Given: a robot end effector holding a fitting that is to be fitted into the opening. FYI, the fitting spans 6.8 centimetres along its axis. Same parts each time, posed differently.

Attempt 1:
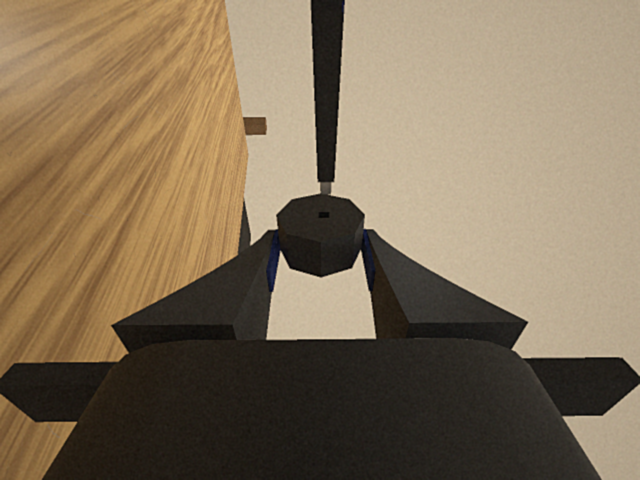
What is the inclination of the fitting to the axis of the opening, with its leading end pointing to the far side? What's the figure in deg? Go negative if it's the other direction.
4.9
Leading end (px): (325, 191)
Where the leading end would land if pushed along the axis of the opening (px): (325, 219)

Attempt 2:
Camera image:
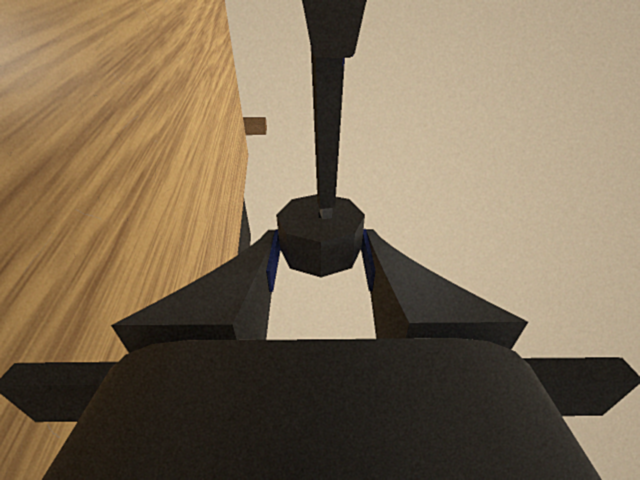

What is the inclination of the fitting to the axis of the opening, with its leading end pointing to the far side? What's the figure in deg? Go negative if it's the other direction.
3.3
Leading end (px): (326, 215)
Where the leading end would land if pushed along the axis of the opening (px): (326, 216)

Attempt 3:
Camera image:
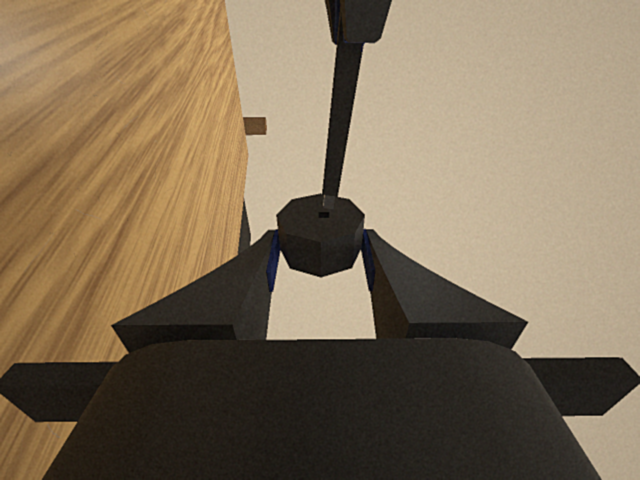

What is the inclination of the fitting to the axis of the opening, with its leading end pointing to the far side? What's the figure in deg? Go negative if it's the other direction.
-13.6
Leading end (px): (328, 207)
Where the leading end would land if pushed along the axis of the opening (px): (328, 214)

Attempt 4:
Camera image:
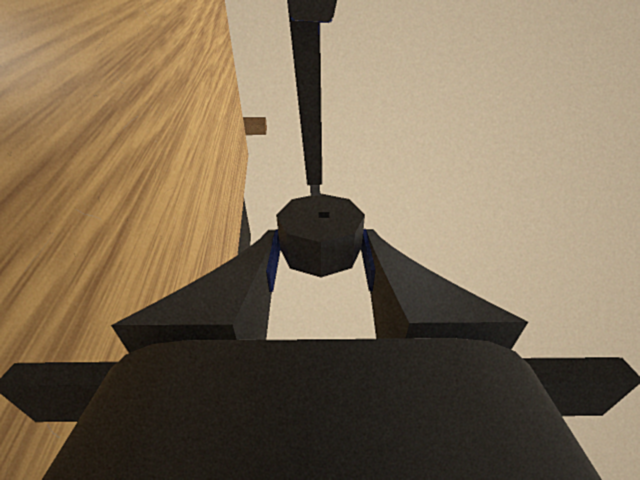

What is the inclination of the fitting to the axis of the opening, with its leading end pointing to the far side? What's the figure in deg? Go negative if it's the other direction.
5.1
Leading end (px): (315, 193)
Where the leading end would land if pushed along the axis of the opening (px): (315, 208)

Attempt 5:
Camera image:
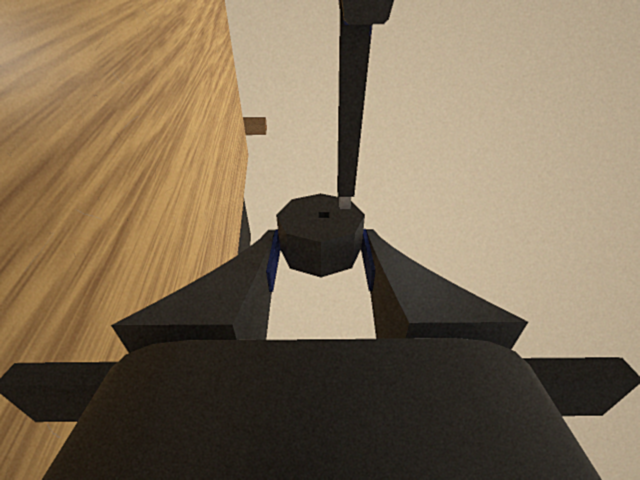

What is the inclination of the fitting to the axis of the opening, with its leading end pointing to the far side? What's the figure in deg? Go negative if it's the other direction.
-1.1
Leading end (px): (344, 206)
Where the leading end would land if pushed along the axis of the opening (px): (344, 221)

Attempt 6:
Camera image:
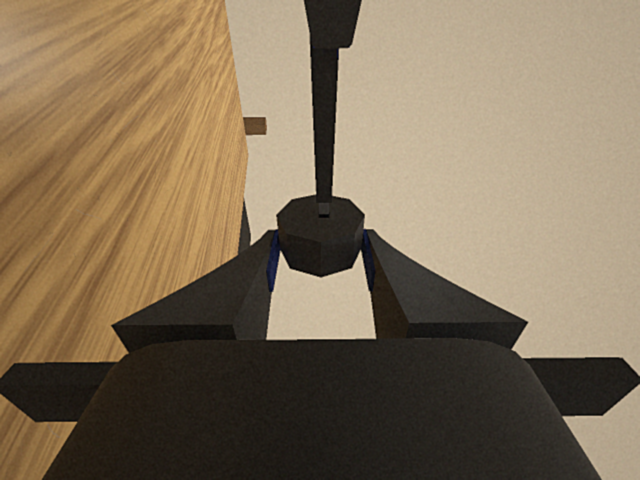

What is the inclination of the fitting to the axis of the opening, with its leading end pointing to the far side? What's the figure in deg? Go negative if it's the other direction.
0.0
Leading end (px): (323, 211)
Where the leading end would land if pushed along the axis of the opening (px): (323, 214)

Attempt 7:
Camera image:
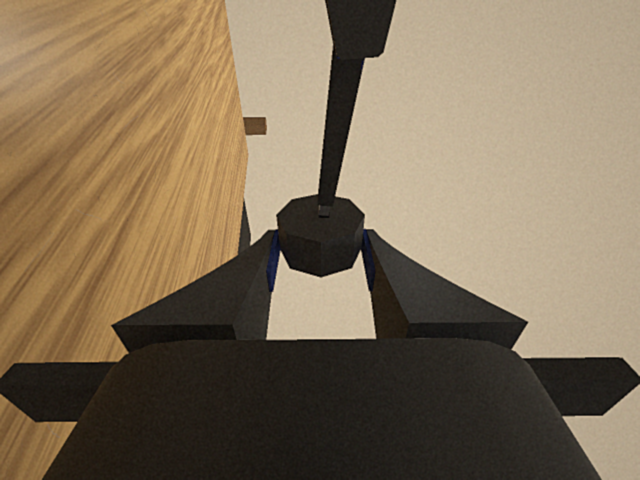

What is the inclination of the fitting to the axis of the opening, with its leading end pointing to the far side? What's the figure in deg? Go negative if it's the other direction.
9.2
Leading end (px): (323, 212)
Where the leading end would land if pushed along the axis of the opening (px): (323, 216)
